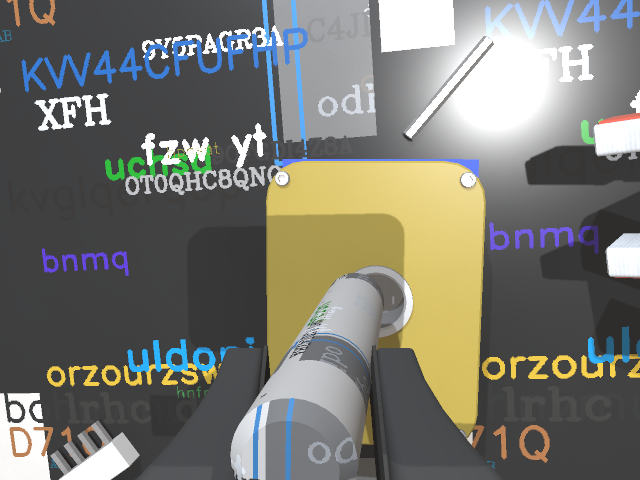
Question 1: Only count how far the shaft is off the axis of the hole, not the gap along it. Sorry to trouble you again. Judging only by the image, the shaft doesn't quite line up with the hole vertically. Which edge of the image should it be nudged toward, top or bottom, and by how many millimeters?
Bottom, 4 mm
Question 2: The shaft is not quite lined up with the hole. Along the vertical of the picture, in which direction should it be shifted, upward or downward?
Downward
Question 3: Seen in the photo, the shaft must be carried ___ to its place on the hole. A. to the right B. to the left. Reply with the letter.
A
